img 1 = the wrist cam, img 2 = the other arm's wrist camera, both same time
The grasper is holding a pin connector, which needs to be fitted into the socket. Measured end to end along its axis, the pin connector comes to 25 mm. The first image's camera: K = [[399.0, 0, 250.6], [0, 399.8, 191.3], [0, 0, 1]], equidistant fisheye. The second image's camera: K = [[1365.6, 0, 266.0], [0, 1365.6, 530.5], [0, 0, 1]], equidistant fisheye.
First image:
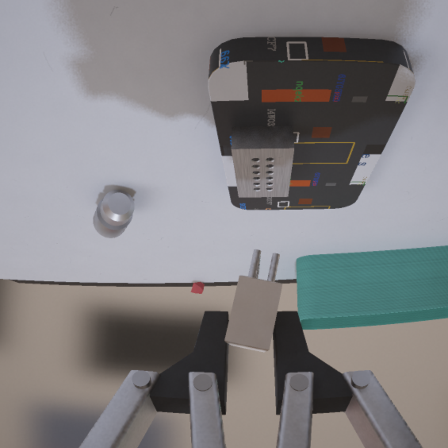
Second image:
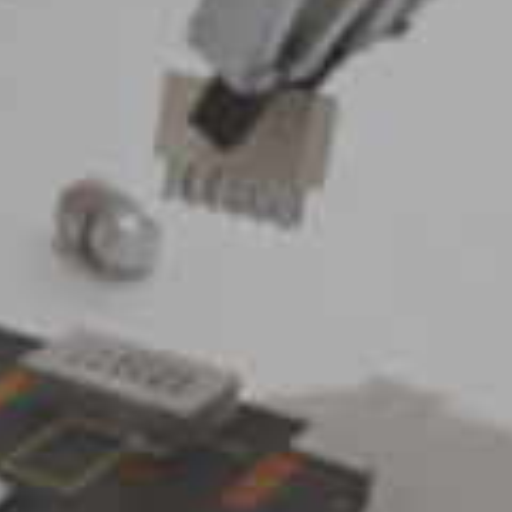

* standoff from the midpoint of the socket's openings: 39.3 mm
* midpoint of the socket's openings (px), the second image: x=129, y=367
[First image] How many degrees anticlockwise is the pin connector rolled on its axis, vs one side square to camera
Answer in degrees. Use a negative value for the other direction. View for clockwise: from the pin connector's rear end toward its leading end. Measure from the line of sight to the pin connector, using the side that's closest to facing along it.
1
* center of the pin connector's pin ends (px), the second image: x=230, y=213
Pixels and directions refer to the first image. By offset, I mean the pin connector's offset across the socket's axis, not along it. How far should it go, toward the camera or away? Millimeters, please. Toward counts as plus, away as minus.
-21.9 mm
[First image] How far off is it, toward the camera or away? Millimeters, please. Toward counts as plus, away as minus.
+21.9 mm
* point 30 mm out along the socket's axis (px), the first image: x=264, y=252
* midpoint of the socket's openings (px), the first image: x=263, y=175
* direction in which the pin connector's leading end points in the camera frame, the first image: [0.21, -0.90, 0.39]
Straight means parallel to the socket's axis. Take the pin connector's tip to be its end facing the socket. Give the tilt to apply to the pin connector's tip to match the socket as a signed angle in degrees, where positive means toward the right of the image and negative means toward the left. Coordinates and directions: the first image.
-12°
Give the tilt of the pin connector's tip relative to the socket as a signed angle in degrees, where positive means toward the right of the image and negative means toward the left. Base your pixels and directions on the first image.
+12°
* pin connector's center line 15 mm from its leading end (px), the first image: x=254, y=312
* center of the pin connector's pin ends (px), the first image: x=265, y=263
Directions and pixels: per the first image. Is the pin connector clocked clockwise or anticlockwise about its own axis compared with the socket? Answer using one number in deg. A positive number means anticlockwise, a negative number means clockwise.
-2
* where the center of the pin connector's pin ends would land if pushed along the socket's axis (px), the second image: x=219, y=396
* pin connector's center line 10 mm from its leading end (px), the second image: x=238, y=162
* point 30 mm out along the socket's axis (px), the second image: x=132, y=234
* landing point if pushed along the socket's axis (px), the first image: x=263, y=147
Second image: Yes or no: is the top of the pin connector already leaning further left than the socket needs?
no
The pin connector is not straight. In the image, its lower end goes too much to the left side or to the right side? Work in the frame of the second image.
left
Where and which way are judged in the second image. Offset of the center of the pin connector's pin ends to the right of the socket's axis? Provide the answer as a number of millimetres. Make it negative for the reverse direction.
18.7
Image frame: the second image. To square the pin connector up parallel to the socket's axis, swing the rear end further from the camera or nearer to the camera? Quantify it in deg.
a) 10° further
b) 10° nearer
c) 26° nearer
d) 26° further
b
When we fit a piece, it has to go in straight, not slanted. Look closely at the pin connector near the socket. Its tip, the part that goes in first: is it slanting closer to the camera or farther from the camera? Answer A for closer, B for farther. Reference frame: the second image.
A
